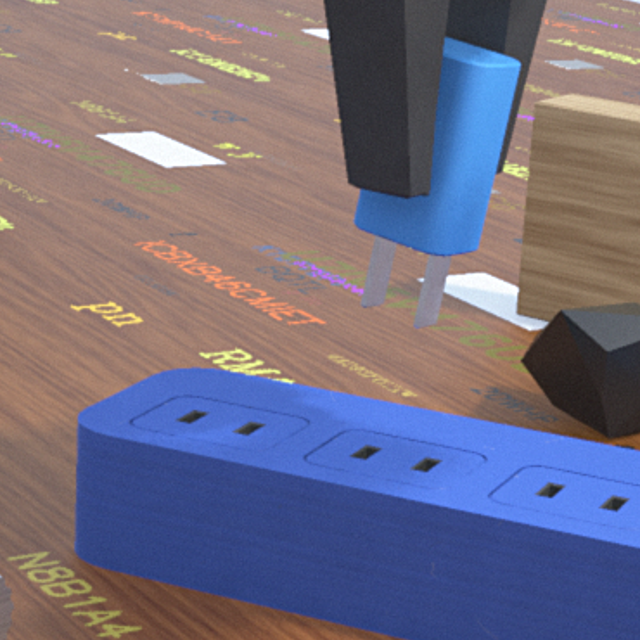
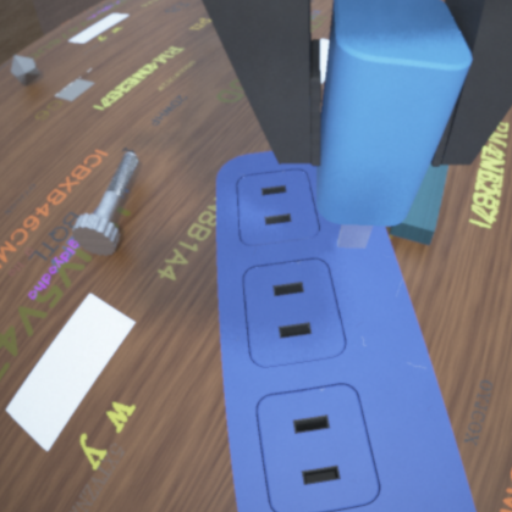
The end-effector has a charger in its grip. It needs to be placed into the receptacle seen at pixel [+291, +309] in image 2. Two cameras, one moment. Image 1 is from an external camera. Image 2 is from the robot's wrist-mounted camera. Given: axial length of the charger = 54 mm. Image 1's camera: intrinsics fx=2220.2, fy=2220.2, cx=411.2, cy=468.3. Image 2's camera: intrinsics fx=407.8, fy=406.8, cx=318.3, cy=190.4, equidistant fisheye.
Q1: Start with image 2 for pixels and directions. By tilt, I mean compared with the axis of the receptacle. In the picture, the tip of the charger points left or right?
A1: left
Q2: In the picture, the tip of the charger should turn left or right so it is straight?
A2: right
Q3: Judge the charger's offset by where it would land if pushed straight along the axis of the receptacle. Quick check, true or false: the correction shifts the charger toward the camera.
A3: True
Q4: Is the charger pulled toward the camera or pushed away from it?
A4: pushed
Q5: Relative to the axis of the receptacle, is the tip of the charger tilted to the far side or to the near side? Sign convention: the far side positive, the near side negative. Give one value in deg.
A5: 7
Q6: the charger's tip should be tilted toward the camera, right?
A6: yes
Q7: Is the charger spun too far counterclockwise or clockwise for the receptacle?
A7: Clockwise
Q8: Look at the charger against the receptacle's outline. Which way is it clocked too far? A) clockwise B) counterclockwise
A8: A
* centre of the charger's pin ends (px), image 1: x=397, y=316
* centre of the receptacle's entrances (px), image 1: x=396, y=458
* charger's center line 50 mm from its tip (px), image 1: x=453, y=68
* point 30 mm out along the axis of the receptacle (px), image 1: x=406, y=308
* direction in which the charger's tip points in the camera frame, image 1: [-0.21, 0.92, 0.33]
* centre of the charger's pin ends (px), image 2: x=350, y=222
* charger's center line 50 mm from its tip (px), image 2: x=394, y=39
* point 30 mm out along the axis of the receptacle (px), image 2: x=283, y=243
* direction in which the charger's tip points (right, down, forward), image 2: [-0.07, 0.59, 0.80]
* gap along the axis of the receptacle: 23.4 mm
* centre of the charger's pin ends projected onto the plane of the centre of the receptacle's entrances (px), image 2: x=345, y=274
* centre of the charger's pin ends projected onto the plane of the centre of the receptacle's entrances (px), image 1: x=389, y=428
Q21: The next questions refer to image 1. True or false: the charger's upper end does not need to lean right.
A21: true
